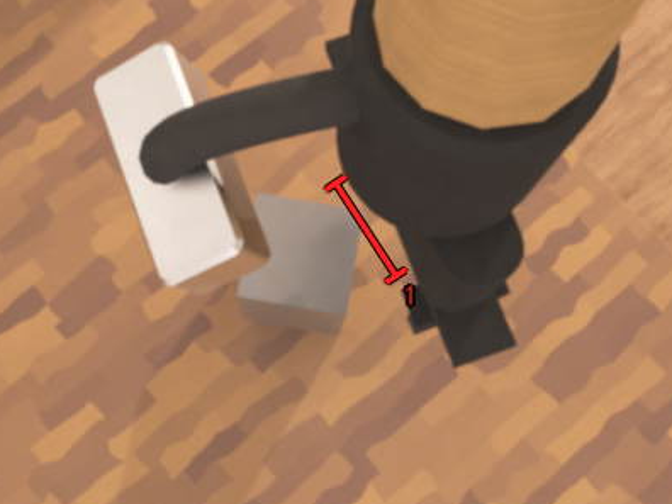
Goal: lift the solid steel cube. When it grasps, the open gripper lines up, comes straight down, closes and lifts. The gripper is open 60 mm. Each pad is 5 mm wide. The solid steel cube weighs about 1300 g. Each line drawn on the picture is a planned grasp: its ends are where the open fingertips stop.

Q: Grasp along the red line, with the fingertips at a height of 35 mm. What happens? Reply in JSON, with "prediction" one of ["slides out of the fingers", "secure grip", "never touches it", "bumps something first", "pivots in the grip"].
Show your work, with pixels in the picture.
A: Open fingertips: (335, 183) and (396, 275)
Way in: clear.
The fingers overlap it by 20 mm from their tips.
They meet a corner or a slope.
That's too steep for friction to hold.
Answer: {"prediction": "slides out of the fingers"}
